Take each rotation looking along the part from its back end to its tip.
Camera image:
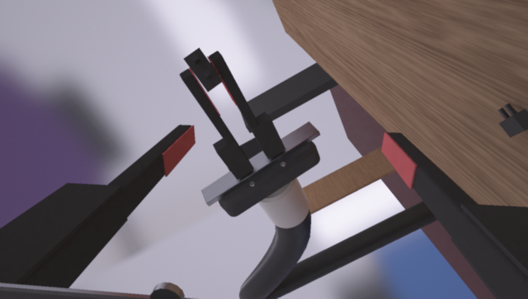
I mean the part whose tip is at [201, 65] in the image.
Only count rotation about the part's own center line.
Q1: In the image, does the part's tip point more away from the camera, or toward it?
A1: Toward
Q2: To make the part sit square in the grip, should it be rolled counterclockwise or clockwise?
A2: Counterclockwise
